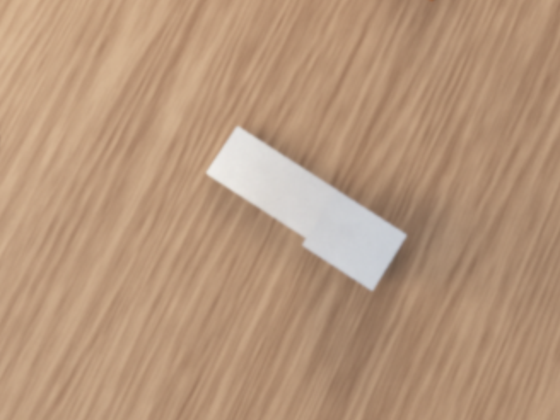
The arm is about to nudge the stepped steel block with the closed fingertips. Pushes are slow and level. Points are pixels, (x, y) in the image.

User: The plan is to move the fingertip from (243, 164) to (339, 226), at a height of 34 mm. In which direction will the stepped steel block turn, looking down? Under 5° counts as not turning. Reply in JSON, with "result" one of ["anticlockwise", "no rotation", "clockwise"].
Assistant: {"result": "no rotation"}
